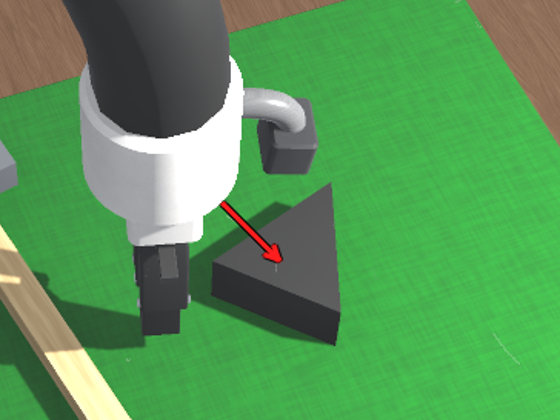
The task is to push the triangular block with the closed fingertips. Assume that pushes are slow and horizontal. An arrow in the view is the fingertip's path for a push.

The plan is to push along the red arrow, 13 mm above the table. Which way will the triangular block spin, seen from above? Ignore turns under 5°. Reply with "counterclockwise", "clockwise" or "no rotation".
no rotation
